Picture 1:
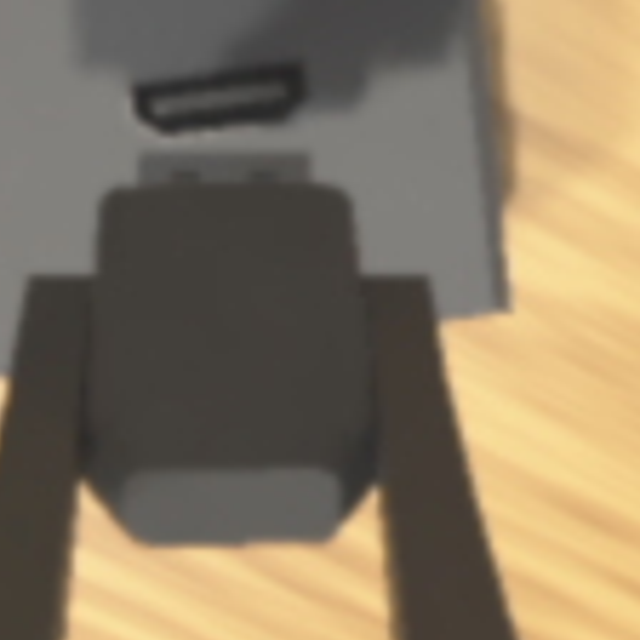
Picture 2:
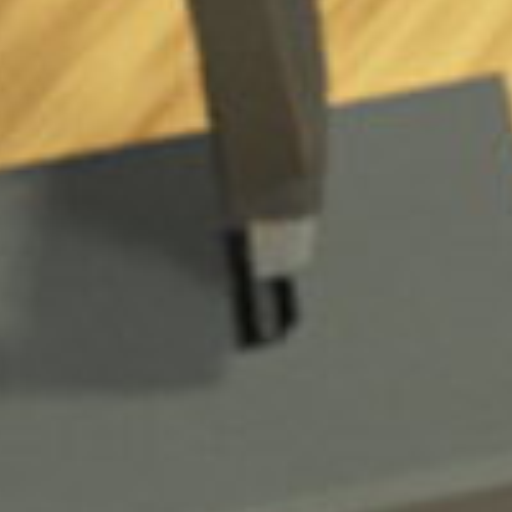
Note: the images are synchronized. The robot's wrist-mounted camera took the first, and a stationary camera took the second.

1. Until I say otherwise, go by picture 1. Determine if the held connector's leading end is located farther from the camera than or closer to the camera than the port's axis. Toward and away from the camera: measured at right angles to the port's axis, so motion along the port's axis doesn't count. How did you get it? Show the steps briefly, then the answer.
Picture 1: leading end at (224, 174), port at (218, 102)
Picture 2: leading end at (286, 219), port at (260, 284)
Let g be the gap along the axis, d the offset away from picture 1's camera, and s the offset to the right in picture 1
s ≈ 0.5 mm
In picture 1 it looks 5.9 mm out along the axis: 0.41 g + 0.91 d = 5.9
In picture 2 it looks 5.0 mm out along the axis: 0.71 g - 0.13 d + 0.69 s = 5.0
Solving: g = 7.2 mm, d = 3.3 mm
=> Farther
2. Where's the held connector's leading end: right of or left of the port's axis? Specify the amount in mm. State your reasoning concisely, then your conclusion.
Leading end at (224, 174), port at (218, 102)
Gap along the axis ≈ 7.2 mm
Pushed straight in, it lands at (224, 137)
Its miss has a component of 5.8 px right
Scale that way ≈ 11.85 px/mm
Offset = 5.8 / 11.85 = 0.5 mm
=> 0.5 mm right
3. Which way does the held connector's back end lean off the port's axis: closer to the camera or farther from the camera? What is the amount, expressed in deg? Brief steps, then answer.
If it were straight, the held connector would be seen about 26° from end-on
It's seen about 29° from end-on
Its back end leans 29 - 26 = 3° farther from the camera, so its leading end points closer to the camera
=> 3 degrees farther
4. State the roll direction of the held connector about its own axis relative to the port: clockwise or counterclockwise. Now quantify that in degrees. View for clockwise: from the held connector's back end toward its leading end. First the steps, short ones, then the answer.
Across its leading end, its midline runs from (139, 175) to (309, 174)
Matched to the port, that would run from (140, 186) to (309, 163)
So it's rolled about 8° clockwise
=> 8 degrees clockwise
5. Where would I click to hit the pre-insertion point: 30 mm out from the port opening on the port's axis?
(218, 269)
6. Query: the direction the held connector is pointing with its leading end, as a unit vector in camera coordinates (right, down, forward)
[-0.01, -0.53, 0.85]
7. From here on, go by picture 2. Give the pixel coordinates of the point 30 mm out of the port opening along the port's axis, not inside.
(204, 36)
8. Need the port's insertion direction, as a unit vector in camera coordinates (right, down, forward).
[0.03, 0.72, 0.69]
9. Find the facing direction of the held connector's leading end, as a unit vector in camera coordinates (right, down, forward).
[-0.02, 0.73, 0.68]
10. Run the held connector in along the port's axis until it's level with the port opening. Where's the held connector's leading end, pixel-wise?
(298, 277)
